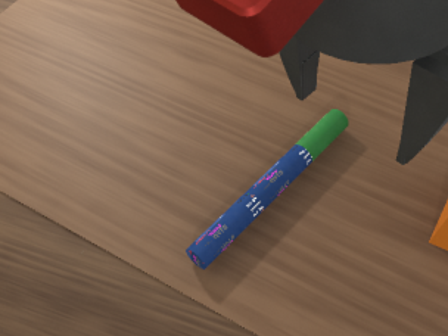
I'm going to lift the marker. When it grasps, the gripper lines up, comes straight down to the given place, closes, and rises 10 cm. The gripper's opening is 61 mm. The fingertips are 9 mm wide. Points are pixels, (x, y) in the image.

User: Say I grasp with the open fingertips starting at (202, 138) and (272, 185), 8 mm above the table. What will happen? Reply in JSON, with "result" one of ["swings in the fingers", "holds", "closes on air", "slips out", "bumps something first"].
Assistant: {"result": "bumps something first"}
